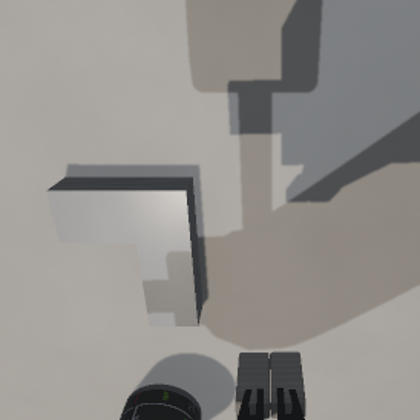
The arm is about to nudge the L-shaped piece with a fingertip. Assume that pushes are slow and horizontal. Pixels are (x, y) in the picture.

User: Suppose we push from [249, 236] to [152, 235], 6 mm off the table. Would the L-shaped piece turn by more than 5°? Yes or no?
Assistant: No
